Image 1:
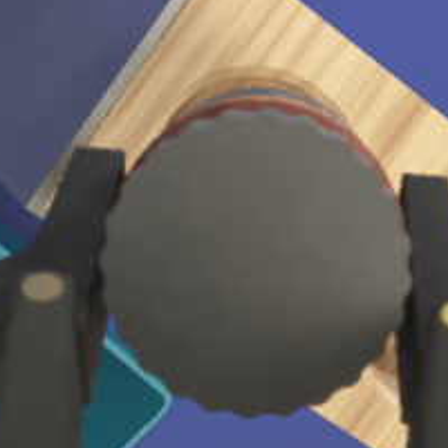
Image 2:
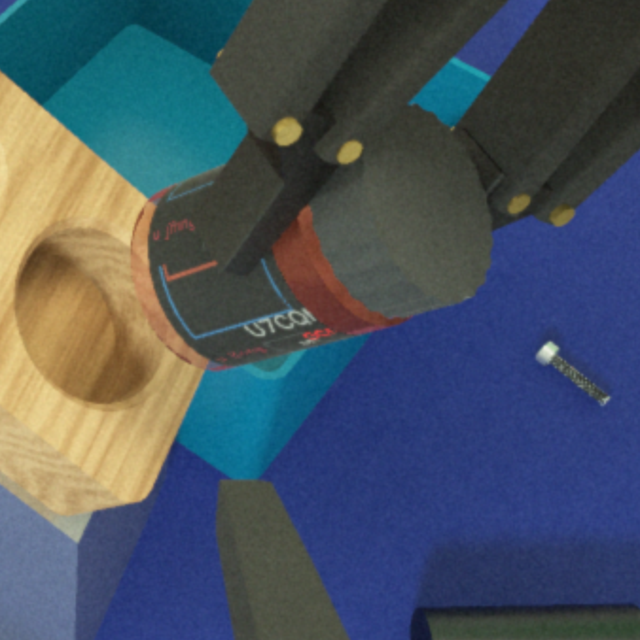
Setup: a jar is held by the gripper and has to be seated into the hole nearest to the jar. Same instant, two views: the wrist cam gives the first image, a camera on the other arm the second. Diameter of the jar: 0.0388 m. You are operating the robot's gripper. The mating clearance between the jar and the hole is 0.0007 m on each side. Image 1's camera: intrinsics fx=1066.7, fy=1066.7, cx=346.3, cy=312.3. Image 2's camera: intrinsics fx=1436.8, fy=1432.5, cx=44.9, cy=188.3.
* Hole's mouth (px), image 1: (254, 179)
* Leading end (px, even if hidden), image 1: (262, 200)
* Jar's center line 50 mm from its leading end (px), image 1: (258, 258)
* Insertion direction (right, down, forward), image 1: [-0.19, -0.25, 0.95]
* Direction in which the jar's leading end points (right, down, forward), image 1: [-0.07, -0.25, 0.97]
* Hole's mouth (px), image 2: (99, 311)
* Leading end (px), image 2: (193, 279)
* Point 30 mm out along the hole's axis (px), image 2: (182, 278)
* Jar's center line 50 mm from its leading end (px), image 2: (392, 213)
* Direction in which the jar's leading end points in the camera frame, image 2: [-0.64, 0.28, 0.72]
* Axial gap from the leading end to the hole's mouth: 31.1 mm
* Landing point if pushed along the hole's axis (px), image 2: (106, 313)
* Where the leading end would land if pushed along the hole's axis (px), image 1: (244, 178)

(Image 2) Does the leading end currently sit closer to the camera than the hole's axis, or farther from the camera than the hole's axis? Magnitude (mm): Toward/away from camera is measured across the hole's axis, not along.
Farther, 1.7 mm

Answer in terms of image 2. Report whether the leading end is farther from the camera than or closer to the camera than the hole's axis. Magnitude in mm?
Farther, 1.7 mm

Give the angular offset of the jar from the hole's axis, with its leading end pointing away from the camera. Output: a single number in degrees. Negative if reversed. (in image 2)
-6.7

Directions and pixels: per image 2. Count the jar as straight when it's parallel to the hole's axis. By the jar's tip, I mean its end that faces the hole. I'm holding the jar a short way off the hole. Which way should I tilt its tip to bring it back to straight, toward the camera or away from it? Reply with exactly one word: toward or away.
away
